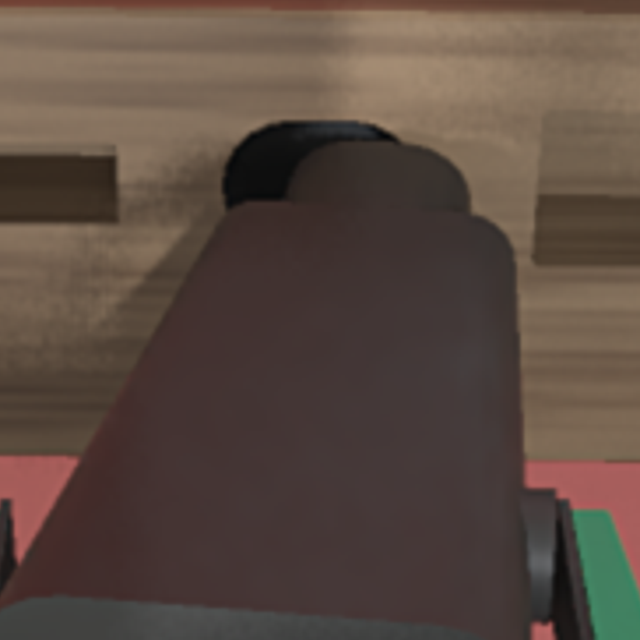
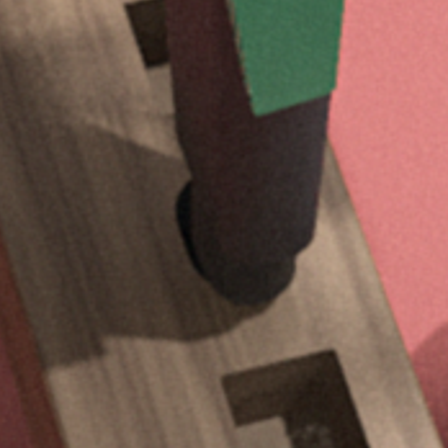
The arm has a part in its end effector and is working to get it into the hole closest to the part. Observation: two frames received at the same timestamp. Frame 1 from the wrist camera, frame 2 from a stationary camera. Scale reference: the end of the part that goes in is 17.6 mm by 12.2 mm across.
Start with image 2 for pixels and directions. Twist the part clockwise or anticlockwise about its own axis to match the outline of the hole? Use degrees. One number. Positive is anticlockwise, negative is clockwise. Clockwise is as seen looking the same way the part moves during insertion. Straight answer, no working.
-1

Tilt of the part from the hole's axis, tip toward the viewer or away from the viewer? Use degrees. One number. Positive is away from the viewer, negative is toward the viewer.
-7

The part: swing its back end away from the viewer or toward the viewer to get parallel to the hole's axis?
toward

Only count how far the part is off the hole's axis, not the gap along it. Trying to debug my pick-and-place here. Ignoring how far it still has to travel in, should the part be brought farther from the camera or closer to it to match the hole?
Farther

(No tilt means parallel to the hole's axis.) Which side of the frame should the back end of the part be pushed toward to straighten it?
Right

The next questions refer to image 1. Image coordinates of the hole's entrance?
(320,187)

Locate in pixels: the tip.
(381,194)

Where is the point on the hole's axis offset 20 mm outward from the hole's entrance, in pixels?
(323,276)

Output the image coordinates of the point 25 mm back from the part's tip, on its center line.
(352,309)

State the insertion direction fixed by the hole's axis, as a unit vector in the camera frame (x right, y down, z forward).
[0.00, -0.49, 0.87]

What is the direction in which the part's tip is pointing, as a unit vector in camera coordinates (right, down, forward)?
[0.14, -0.49, 0.86]

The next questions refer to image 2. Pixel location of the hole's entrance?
(230,228)

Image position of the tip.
(243,259)

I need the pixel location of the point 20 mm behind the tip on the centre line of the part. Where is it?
(244,169)

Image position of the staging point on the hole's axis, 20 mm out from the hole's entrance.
(238,154)

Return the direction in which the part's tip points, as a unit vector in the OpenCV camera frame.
[0.03, 0.61, 0.79]

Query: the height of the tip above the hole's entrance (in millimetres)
1.6

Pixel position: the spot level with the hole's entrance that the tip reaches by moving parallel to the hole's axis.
(243,265)

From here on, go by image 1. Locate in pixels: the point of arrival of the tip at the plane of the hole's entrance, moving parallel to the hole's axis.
(380,188)

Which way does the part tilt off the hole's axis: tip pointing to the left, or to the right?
right
